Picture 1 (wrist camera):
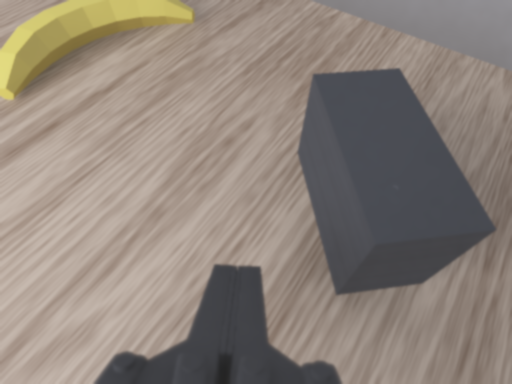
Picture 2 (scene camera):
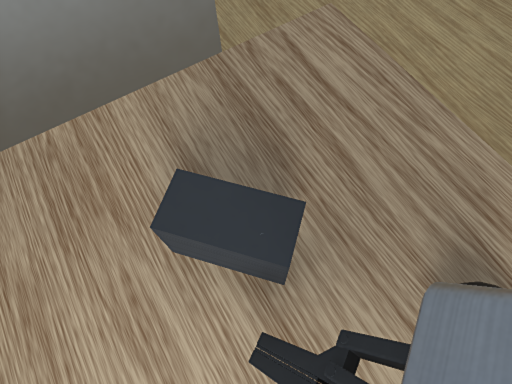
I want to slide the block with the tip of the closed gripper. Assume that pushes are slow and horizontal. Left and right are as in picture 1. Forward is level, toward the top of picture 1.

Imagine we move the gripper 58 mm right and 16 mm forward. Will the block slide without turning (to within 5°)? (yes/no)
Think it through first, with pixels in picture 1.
The push goes from [236, 281] to [385, 243].
In picture 1, it goes mostly right.
The center of mass is at [368, 179].
The push's line passes below the center of mass.
Pushing right, below the center of mass, turns it counterclockwise.
Answer: no

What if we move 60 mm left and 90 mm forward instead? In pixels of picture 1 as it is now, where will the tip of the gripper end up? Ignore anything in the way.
[125, 107]

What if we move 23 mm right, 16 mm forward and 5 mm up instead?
[297, 236]

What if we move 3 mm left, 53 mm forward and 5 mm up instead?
[233, 159]

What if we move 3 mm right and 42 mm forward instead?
[246, 187]

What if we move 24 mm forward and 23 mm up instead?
[237, 191]

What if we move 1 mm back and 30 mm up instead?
[234, 249]
